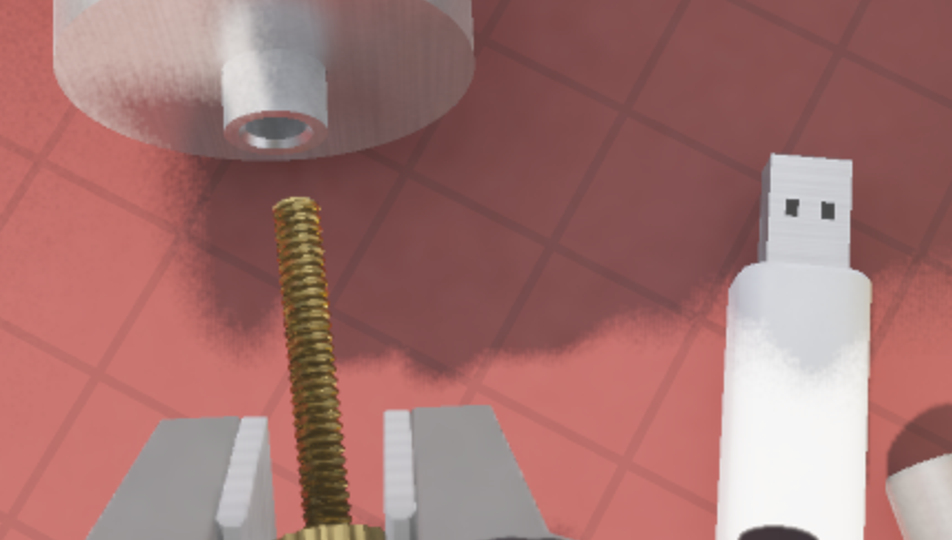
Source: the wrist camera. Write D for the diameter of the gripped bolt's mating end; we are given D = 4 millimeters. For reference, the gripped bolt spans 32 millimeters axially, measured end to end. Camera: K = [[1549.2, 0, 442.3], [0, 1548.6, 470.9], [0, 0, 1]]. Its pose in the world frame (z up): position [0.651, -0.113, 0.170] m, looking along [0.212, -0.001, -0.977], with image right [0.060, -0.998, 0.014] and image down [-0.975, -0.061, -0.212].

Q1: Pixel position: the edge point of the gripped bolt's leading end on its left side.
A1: (272, 208)
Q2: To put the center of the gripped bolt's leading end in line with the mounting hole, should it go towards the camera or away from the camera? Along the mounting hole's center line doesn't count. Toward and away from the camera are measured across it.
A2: Away
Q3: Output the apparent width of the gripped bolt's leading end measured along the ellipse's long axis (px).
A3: 46 px
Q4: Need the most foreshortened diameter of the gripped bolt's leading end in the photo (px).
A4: 22 px
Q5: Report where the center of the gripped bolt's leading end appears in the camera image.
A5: (295, 207)
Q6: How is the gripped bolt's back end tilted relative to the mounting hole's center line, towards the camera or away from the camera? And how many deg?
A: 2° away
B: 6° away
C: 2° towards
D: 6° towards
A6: D
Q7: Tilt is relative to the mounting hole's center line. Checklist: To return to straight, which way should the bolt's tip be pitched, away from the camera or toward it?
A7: The tip should be pitched 6° toward the camera.
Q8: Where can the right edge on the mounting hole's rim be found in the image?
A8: (306, 132)
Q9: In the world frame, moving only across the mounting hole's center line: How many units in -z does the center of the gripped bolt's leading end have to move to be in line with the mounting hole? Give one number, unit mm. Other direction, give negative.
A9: 6.4
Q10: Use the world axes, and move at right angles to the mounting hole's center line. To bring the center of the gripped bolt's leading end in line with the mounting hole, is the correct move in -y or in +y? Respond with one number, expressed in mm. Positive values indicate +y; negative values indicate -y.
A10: 2.0
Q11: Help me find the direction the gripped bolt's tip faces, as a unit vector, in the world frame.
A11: [0.98, 0.18, -0.10]
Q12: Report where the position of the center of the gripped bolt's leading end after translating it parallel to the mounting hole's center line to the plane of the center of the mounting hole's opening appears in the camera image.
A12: (292, 100)
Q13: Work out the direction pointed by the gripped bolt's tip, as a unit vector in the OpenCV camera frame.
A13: [-0.12, -0.94, 0.31]
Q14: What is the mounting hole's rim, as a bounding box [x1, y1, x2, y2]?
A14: [245, 120, 306, 145]
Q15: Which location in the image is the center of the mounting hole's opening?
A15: (275, 133)
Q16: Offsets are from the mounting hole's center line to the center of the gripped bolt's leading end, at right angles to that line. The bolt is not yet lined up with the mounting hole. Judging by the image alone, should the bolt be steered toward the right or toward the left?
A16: Toward the left
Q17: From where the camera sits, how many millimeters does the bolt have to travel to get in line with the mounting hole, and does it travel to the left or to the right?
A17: 1.5 mm, to the left
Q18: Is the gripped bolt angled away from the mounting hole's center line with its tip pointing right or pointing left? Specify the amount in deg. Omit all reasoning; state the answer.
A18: Left, 3°
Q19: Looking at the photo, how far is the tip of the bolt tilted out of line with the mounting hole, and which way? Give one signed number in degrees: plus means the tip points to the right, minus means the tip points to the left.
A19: -3°
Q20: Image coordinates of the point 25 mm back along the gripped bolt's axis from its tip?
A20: (324, 490)
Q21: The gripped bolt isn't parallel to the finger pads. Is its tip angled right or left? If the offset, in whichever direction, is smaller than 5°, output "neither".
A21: neither
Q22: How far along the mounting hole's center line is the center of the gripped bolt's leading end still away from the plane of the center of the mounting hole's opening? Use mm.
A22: 9.6 mm
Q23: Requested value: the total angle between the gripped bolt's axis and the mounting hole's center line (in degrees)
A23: 7°
